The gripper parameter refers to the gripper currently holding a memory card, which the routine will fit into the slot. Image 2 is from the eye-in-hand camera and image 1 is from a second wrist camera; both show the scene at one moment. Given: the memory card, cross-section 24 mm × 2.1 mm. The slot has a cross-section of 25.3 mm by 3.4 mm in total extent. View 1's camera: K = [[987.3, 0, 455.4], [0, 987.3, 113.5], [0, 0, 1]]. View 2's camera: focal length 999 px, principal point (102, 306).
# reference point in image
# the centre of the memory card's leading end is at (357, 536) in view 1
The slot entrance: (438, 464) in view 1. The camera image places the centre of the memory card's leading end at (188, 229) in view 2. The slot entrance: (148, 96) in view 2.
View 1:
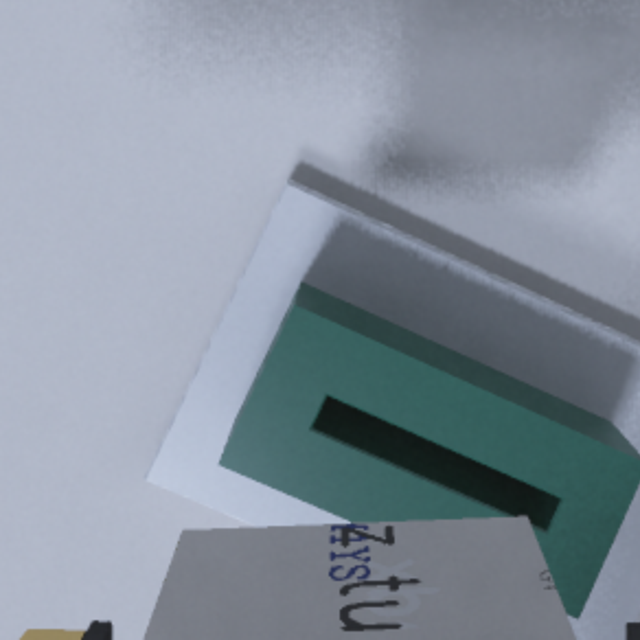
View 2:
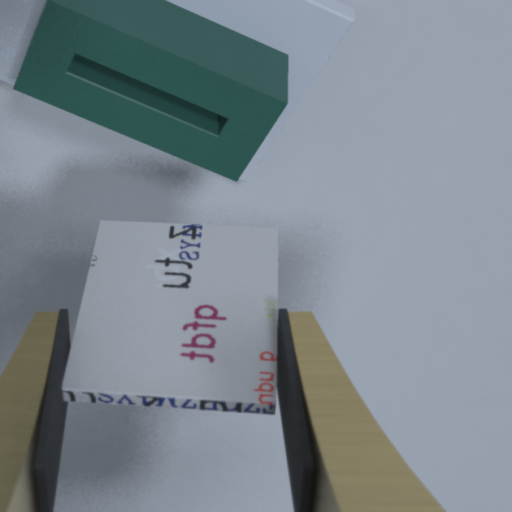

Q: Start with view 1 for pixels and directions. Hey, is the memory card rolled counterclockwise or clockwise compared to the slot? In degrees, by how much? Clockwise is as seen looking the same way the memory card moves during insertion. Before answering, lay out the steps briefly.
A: Across its leading end, its midline runs from (182, 543) to (526, 529)
Matched to the slot, that would run from (199, 470) to (510, 599)
So it's rolled about 25° counterclockwise
=> 25 deg counterclockwise
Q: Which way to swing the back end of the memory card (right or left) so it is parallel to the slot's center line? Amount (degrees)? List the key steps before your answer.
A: Leading end at (357, 536)
10 mm back along its center line: (359, 615)
If it were straight, that would be at (360, 605)
The difference has a component of 1.8 px left
At about 16.89 px/mm, that's 1.8 / 16.89 = 0.1 mm
Its back end leans asin(0.1 / 10) = 1° that way, so its leading end points right
=> 1 deg right
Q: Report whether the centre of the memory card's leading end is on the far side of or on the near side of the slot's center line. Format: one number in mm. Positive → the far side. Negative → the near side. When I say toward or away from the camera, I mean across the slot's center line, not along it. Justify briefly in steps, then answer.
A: View 1: leading end at (357, 536), slot at (438, 464)
View 2: leading end at (188, 229), slot at (148, 96)
Let g be the gap along the axis, d the offset away from view 1's camera, and s the offset to the right in view 1
s ≈ -7.3 mm
In view 1 it looks 3.0 mm out along the axis: 0.34 g + 0.94 d + 0.1 s = 3.0
In view 2 it looks 16.4 mm out along the axis: 0.55 g - 0.78 d + 0.28 s = 16.4
Solving: g = 25.9 mm, d = -5.4 mm
=> -5.4
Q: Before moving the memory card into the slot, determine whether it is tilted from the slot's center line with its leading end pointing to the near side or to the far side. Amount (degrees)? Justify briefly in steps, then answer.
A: Leading end at (357, 536)
10 mm back along its center line: (359, 615)
If it were straight, that would be at (360, 605)
The difference has a component of 8.9 px to the far side
At about 16.56 px/mm, that's 8.9 / 16.56 = 0.5 mm
Its back end leans asin(0.5 / 10) = 3° that way, so its leading end points to the near side
=> 3 deg to the near side
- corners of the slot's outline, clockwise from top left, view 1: (327, 395), (561, 499), (547, 531), (311, 428)
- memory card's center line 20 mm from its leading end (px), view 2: (176, 329)
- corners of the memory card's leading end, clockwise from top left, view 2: (100, 219), (278, 226), (277, 239), (101, 231)
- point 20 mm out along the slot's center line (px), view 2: (132, 177)
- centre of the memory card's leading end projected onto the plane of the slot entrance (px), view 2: (201, 120)
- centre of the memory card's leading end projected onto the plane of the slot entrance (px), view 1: (354, 424)
